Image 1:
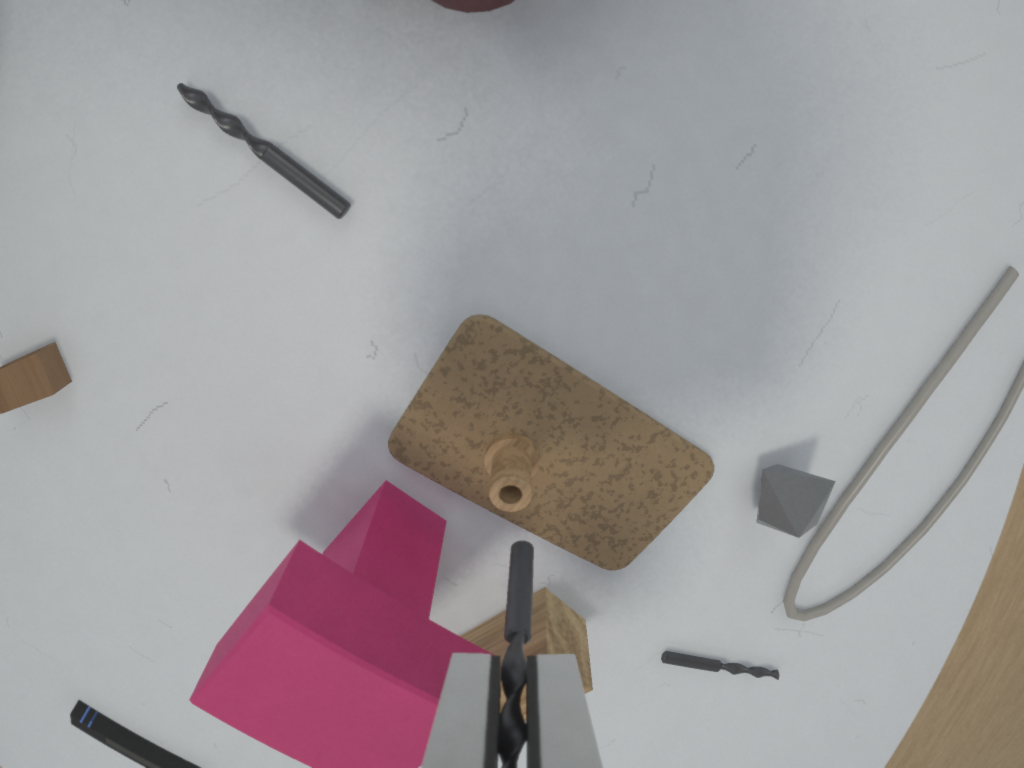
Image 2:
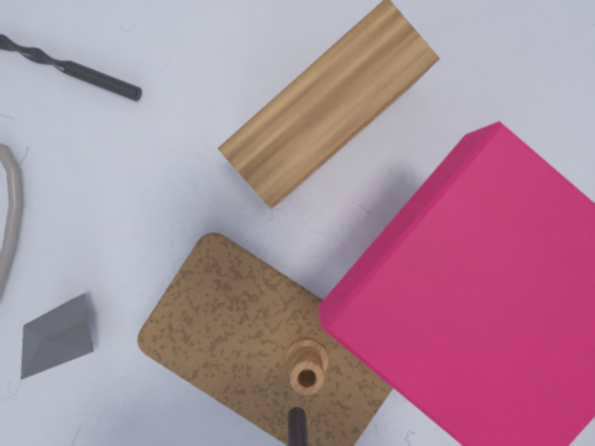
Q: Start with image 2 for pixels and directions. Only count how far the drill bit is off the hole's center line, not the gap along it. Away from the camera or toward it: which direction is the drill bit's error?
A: Away from the camera.
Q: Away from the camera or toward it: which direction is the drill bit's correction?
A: Toward the camera.
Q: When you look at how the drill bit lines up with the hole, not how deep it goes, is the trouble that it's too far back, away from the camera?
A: Yes
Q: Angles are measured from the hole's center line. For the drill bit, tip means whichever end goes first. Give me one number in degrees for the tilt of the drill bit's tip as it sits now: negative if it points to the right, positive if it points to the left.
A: +2°
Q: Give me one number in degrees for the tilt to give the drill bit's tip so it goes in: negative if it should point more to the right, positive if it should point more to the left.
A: -2°
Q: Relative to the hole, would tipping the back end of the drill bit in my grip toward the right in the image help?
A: No
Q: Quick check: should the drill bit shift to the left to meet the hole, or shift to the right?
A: It should shift to the right.
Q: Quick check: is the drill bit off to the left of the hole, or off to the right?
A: It's off to the left.
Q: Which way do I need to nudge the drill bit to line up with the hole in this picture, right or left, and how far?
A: Right, 3.0 mm
